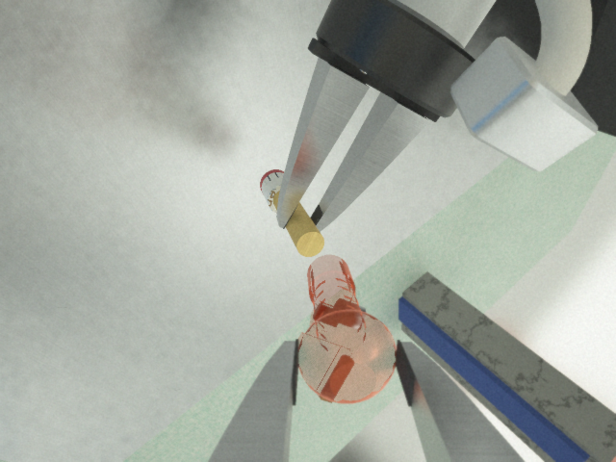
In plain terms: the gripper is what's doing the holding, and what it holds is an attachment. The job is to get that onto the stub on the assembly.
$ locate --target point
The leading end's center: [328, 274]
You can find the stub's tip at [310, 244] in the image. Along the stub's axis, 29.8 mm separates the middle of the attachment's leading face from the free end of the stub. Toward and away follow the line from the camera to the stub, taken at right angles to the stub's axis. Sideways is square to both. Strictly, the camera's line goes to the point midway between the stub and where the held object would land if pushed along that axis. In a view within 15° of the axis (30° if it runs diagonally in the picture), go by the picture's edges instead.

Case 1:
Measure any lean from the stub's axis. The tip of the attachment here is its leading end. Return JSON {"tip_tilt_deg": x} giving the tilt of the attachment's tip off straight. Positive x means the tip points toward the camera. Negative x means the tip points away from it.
{"tip_tilt_deg": -15}
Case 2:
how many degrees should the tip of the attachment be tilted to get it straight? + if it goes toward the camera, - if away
+15°
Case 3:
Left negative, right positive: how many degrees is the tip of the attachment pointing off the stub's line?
8°
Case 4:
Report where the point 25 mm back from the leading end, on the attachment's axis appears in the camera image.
[333, 297]
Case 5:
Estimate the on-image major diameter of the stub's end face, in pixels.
29
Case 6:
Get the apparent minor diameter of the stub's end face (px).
24
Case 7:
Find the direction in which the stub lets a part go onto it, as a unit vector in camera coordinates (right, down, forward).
[-0.29, -0.47, 0.83]
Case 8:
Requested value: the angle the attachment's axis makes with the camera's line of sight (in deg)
26
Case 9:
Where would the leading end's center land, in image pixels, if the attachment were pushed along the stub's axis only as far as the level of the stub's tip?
[312, 246]
